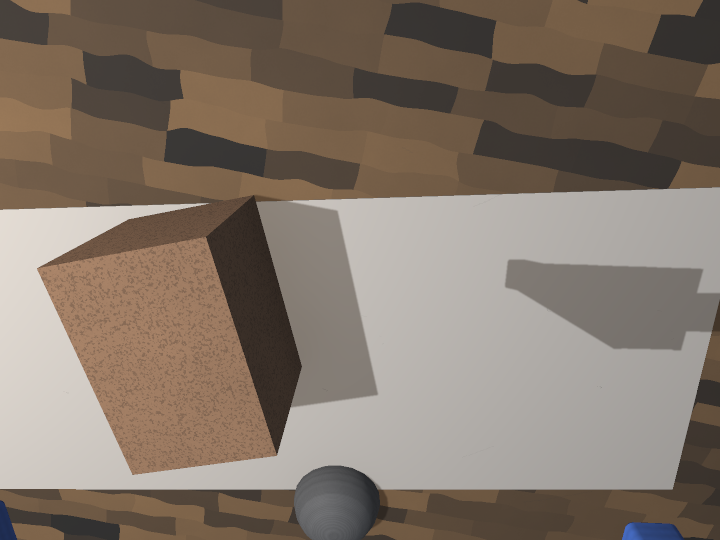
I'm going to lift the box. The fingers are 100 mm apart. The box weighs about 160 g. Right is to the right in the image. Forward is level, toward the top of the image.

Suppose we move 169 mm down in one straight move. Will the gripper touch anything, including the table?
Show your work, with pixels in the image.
Path of the gripper's tip: (309, 538) to (356, 237)
Height above the table: 200 mm to 31 mm
After 123 mm, a finger hits the box at (212, 255).
Answer: Yes

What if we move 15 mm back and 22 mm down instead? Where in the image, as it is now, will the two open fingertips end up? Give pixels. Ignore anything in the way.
(102, 495) and (557, 511)

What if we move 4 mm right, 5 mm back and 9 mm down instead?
(74, 506) and (610, 525)
